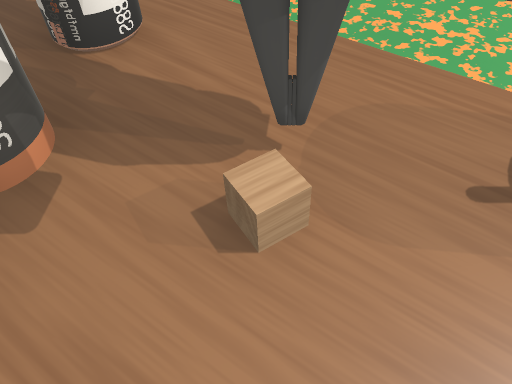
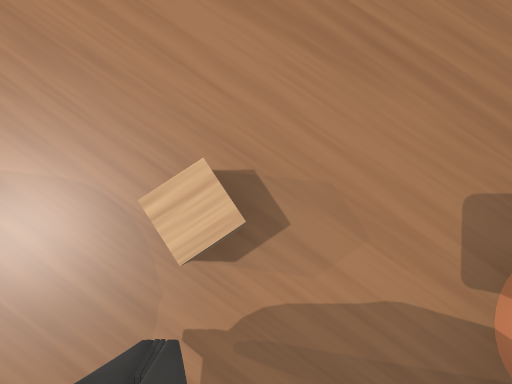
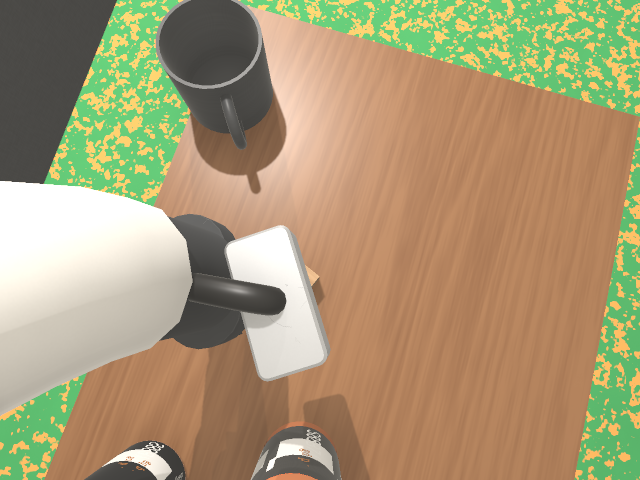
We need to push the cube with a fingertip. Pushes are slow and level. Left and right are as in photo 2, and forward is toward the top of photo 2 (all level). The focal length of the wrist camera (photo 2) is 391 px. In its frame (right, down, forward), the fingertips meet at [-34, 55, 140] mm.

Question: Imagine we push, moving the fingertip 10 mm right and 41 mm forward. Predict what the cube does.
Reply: It slides along with almost no turn.
